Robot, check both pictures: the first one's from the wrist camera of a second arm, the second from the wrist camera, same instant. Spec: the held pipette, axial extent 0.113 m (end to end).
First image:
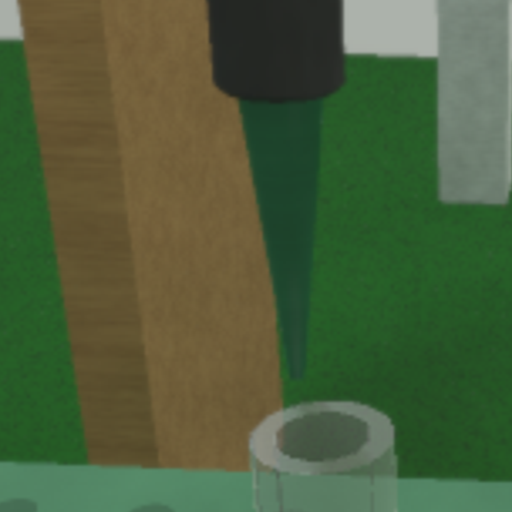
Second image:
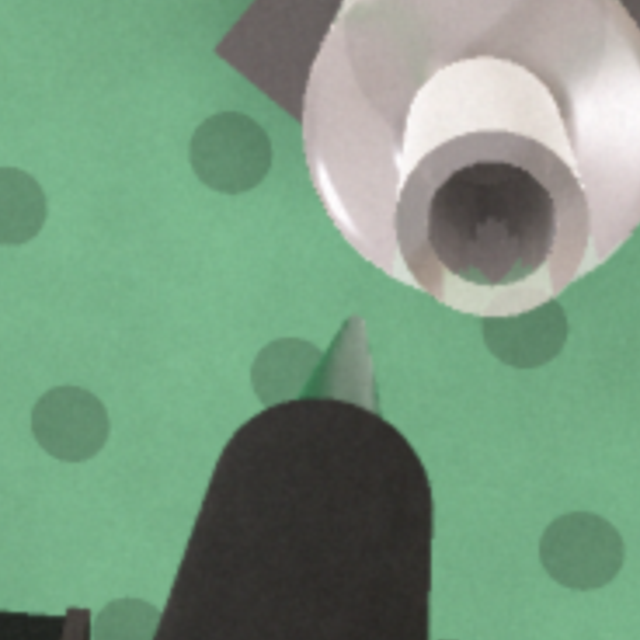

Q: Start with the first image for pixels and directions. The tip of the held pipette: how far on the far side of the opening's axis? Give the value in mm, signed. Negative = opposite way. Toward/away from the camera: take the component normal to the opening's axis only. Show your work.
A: The first image: tip at (297, 376), opening at (322, 435)
The second image: tip at (354, 326), opening at (491, 224)
Let g be the gap along the axis, d the offset away from the first image's camera, and s the offset to the right in the first image
s ≈ -2.9 mm
In the first image it looks 8.8 mm out along the axis: 0.86 g + 0.52 d + 0.01 s = 8.8
In the second image it looks -14.4 mm across the axis (right is positive): -0.92 d - 0.4 s = -14.4
Solving: g = 0.0 mm, d = 16.9 mm
=> 16.9
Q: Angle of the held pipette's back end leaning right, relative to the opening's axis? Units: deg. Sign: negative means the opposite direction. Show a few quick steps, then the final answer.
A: Tip at (297, 376)
50 mm back along its center line: (277, 34)
If it were straight, that would be at (273, 34)
The difference has a component of 3.5 px right
At about 8.07 px/mm, that's 3.5 / 8.07 = 0.4 mm
Its back end leans asin(0.4 / 50) = 0° that way
=> 0
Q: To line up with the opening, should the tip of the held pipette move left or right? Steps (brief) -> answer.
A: Tip at (297, 376), opening at (322, 435)
Gap along the axis ≈ 0.2 mm
Pushed straight in, it lands at (297, 377)
Its miss has a component of 21.8 px left
Scale that way ≈ 7.39 px/mm
Offset = 21.8 / 7.39 = 2.9 mm
=> right
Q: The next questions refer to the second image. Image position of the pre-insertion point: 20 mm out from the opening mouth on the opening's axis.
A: (496, 282)
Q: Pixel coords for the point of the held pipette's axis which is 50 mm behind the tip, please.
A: (313, 538)
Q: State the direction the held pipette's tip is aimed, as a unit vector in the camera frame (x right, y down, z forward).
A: [0.15, -0.15, 0.98]
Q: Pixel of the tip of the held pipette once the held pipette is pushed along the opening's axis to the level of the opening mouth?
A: (354, 325)
